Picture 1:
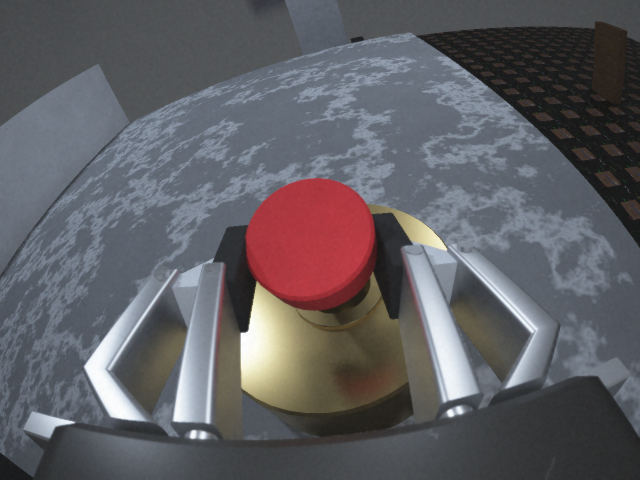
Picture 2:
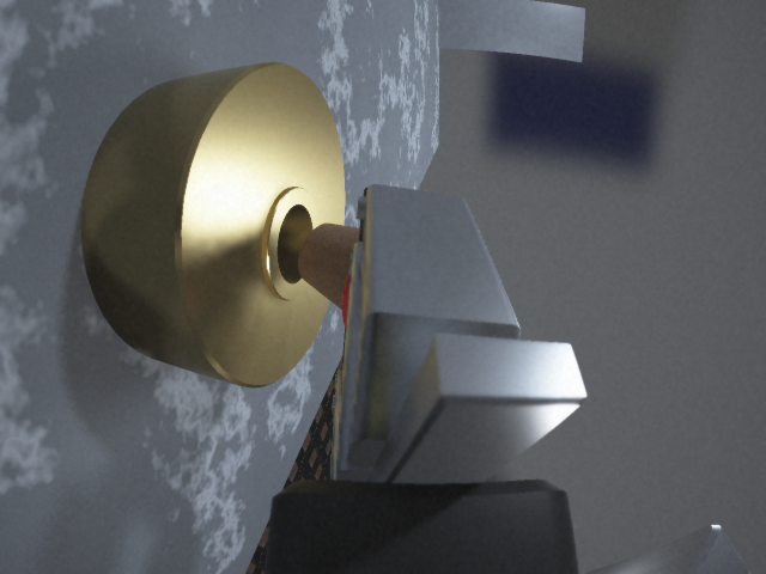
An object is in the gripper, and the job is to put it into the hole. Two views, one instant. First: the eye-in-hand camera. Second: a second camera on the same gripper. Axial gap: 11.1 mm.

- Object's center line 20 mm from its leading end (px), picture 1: [321, 258]
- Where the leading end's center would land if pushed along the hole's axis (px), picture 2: [292, 250]
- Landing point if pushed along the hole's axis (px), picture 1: [338, 291]
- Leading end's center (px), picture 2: [321, 253]
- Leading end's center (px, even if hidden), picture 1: [332, 275]
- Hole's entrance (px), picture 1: [337, 285]
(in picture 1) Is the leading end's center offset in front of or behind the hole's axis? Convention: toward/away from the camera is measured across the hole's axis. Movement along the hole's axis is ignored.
In front
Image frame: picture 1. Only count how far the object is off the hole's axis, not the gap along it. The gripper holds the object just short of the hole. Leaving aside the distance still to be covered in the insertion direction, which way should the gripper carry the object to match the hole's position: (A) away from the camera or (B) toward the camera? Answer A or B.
A
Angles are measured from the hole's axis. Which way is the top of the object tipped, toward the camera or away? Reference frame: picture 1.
toward
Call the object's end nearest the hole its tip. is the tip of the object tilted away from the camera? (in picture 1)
yes
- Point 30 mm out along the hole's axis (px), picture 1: [318, 236]
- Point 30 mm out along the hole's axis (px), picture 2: [376, 252]
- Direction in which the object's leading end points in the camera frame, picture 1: [0.22, 0.40, 0.89]
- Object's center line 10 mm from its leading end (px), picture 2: [342, 263]
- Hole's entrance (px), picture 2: [296, 244]
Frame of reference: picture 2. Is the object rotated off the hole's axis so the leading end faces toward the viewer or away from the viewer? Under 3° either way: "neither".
Away
